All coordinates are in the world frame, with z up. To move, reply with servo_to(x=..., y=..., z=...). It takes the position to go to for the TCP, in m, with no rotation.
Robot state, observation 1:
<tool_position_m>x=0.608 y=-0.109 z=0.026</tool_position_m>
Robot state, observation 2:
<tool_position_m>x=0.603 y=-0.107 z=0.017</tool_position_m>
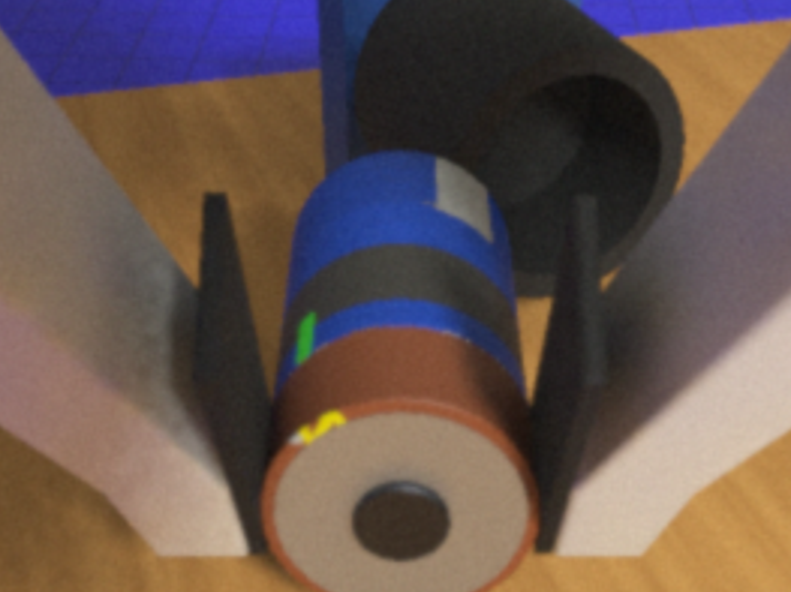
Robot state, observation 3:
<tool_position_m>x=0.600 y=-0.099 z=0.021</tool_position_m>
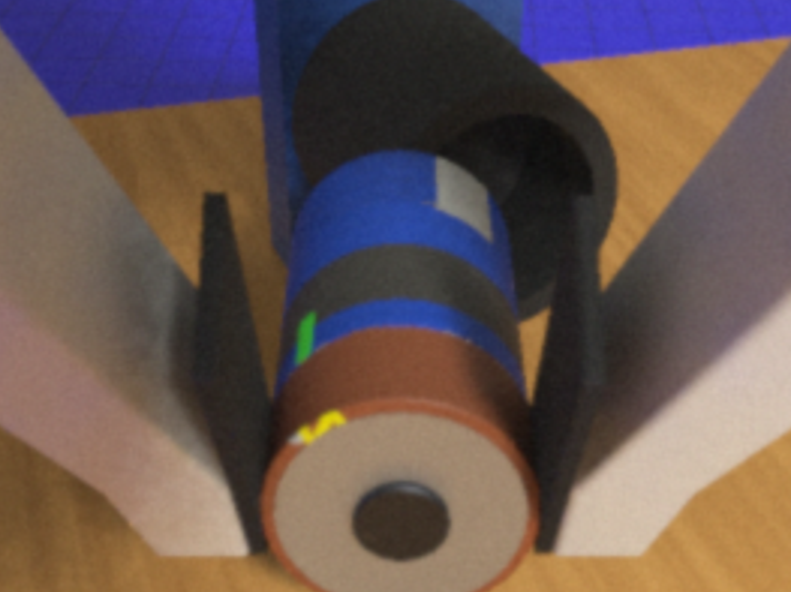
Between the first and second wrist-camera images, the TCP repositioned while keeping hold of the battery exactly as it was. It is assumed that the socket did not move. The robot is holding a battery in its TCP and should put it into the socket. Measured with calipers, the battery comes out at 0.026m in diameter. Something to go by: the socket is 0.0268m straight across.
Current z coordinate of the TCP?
0.021
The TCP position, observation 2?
x=0.603 y=-0.107 z=0.017
